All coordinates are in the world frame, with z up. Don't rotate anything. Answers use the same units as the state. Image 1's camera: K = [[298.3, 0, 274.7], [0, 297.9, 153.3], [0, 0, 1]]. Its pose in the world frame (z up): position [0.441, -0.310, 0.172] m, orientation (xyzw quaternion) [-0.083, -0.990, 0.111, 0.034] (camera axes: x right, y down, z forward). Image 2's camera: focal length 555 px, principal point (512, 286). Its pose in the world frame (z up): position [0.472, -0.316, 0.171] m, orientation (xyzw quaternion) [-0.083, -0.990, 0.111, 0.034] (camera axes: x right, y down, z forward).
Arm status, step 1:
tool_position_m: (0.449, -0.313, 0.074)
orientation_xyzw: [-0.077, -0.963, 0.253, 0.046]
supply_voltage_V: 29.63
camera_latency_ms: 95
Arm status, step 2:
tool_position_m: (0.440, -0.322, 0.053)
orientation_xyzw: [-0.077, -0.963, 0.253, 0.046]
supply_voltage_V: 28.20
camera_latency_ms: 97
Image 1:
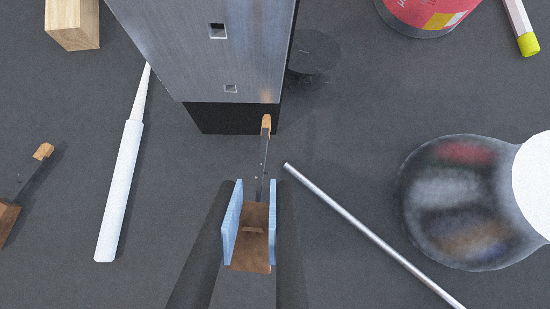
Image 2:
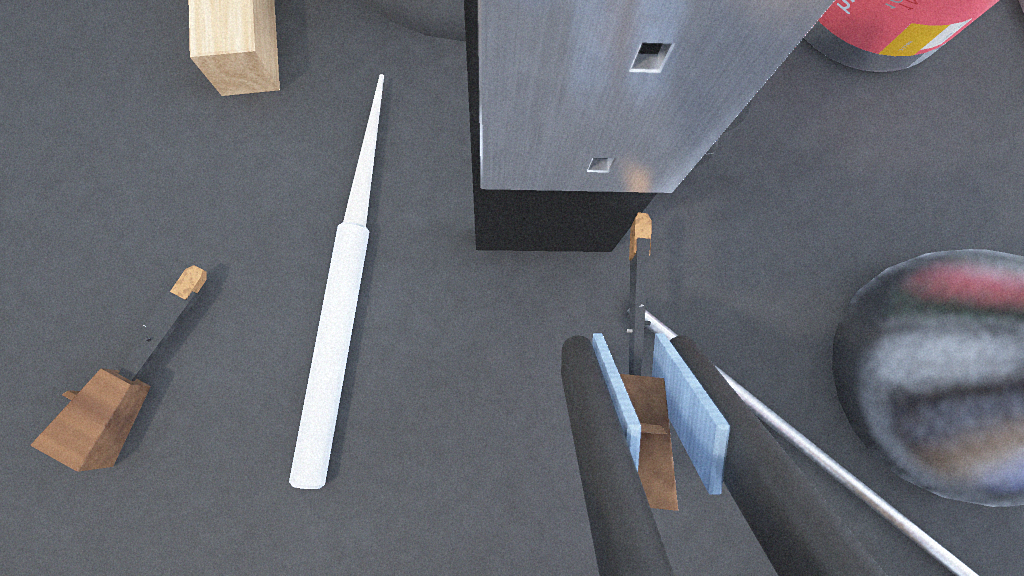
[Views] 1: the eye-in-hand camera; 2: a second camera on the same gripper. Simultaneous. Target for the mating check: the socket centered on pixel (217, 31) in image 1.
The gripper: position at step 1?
(0.449, -0.313, 0.074)
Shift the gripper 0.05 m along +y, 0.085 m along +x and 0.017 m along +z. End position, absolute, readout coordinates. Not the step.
(0.525, -0.272, 0.070)
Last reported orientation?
[-0.077, -0.963, 0.253, 0.046]
